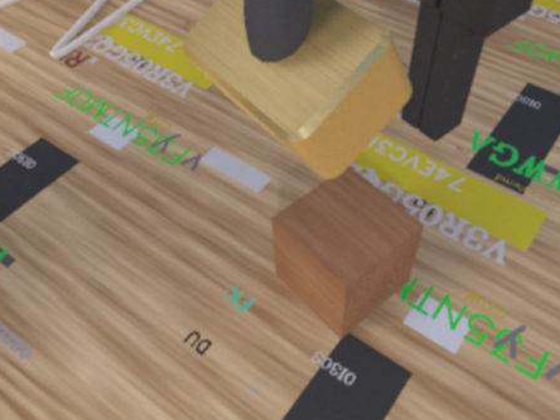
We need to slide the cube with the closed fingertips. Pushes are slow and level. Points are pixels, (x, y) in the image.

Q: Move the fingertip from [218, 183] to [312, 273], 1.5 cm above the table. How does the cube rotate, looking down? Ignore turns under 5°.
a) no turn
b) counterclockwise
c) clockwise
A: b
